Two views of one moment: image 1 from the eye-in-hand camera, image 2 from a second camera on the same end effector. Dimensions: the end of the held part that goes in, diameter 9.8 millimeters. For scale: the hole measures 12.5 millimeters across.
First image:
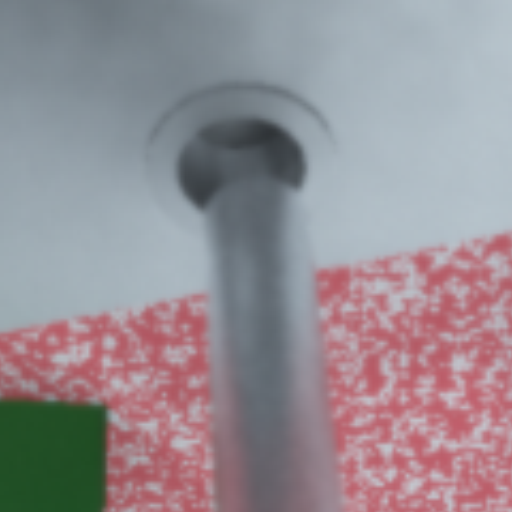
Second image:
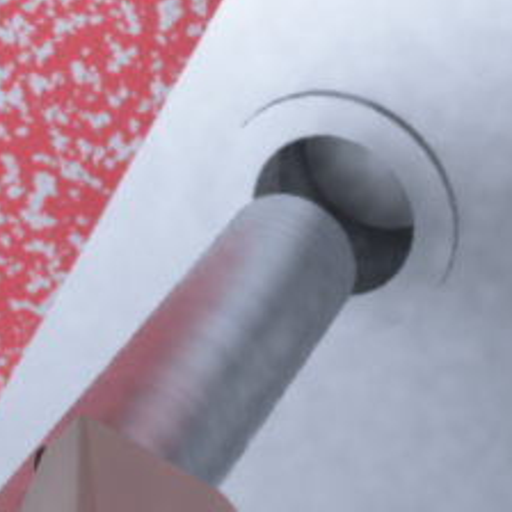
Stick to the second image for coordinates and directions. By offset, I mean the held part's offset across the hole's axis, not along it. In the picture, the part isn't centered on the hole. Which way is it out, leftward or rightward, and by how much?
Leftward, 1 mm
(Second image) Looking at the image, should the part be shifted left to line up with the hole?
No
